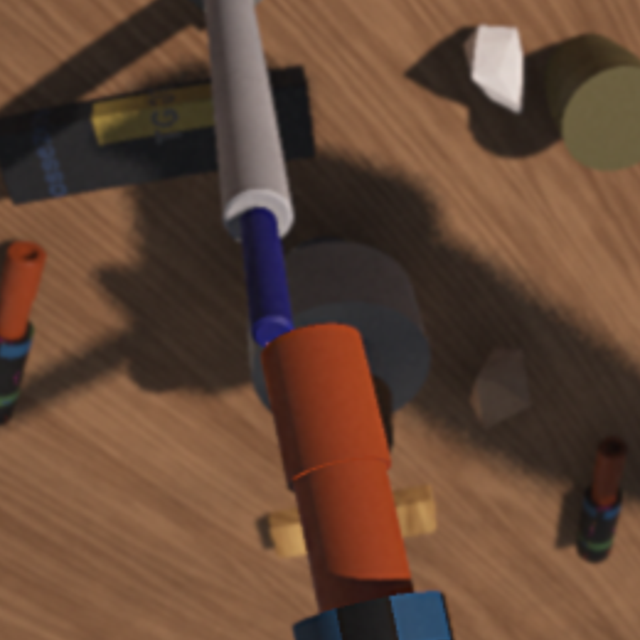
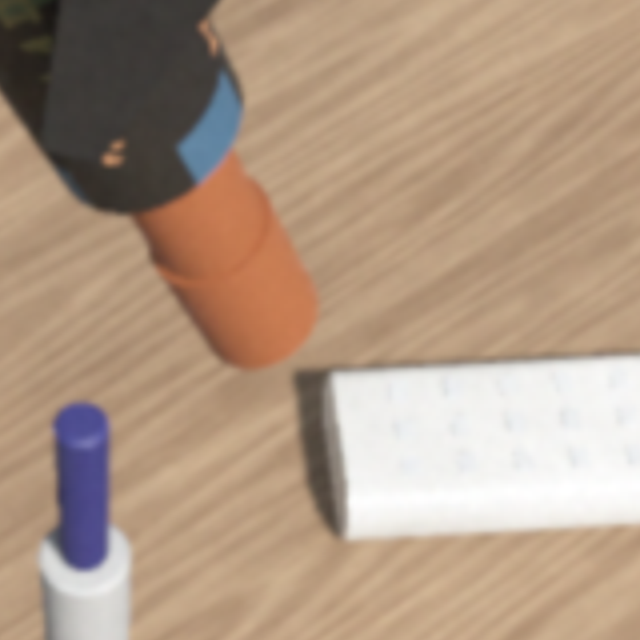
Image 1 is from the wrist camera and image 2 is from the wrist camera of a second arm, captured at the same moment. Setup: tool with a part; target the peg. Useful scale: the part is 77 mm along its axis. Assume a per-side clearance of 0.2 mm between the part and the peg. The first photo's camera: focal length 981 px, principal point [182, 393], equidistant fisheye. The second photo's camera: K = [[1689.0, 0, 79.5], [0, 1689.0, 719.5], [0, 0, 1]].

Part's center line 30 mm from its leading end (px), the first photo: [360, 576]
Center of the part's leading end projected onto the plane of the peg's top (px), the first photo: [291, 233]
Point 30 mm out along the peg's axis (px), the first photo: [289, 483]
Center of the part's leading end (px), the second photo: [261, 316]
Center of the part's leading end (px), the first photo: [309, 345]
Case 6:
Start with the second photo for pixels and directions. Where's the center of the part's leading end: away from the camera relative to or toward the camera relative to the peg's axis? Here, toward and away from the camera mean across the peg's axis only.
Toward
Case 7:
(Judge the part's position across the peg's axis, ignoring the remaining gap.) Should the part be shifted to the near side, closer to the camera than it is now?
No
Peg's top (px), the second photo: [80, 421]
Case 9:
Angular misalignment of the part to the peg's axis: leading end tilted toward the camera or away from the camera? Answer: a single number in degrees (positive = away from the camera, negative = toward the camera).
+8
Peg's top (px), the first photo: [272, 335]
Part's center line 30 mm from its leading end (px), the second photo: [163, 153]
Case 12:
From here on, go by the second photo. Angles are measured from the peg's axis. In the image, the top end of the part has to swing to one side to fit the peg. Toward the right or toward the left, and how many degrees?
Toward the right, 22°
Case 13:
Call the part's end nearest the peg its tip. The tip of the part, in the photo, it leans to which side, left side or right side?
right
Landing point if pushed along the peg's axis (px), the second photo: [245, 444]
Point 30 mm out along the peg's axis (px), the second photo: [76, 254]
